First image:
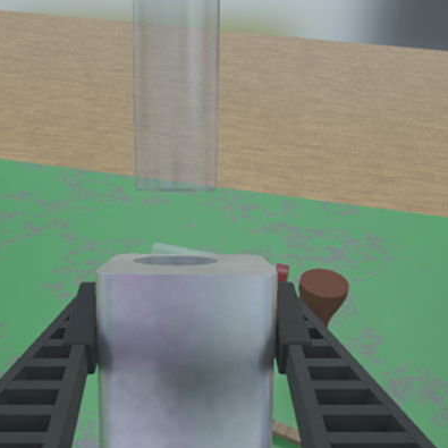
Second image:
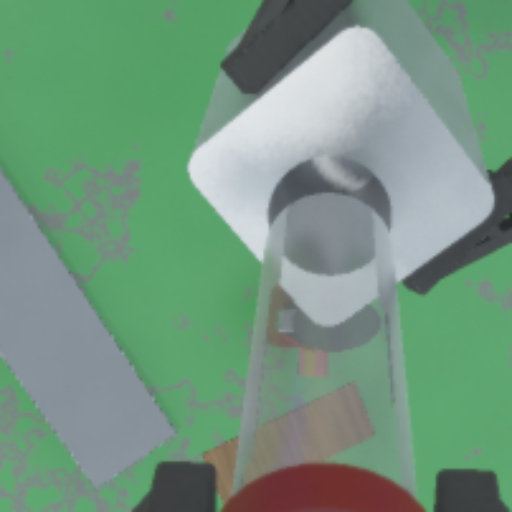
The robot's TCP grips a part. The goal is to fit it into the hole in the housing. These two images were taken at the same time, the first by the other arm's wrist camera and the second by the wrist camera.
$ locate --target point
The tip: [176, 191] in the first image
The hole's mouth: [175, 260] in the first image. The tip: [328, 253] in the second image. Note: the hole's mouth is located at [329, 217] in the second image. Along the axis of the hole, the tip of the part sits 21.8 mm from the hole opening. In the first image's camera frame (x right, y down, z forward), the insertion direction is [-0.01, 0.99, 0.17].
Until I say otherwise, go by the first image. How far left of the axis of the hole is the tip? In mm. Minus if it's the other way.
-0.1

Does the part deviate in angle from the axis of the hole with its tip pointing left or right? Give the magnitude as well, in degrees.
0°

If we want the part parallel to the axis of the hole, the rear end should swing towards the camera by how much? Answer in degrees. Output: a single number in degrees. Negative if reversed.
0

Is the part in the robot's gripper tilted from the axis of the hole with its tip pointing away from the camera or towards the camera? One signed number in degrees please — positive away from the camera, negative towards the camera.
0
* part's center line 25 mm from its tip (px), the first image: [176, 109]
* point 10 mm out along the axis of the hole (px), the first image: [175, 229]
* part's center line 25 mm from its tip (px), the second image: [327, 303]
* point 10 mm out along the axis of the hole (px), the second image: [329, 233]
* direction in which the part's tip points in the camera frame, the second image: [0.01, -0.52, 0.85]
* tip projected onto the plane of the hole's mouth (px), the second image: [329, 216]
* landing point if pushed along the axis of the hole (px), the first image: [175, 260]

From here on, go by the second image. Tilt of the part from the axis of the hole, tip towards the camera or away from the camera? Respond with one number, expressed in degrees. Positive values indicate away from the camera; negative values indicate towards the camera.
0
